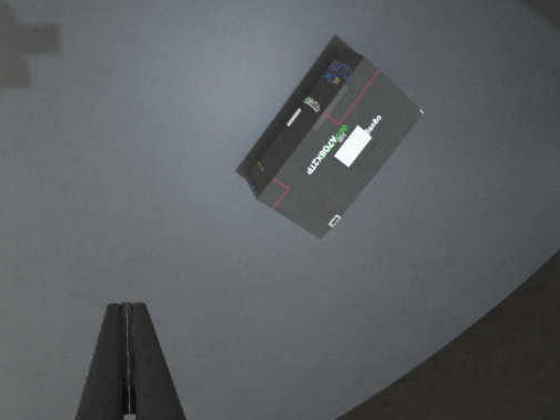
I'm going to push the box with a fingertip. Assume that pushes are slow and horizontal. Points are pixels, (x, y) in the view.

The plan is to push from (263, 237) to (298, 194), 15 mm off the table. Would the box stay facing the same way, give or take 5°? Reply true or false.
true
